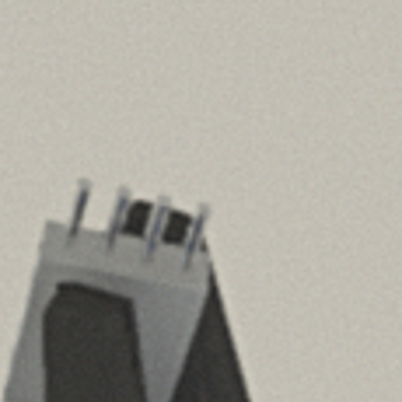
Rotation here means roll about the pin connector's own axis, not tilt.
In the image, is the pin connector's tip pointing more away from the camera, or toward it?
Toward
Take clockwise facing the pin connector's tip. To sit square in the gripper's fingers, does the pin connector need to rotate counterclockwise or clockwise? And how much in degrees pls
25° clockwise
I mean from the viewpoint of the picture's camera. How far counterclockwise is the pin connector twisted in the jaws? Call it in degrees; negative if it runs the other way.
25
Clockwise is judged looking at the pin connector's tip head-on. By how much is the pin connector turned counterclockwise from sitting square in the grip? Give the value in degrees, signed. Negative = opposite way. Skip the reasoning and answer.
25
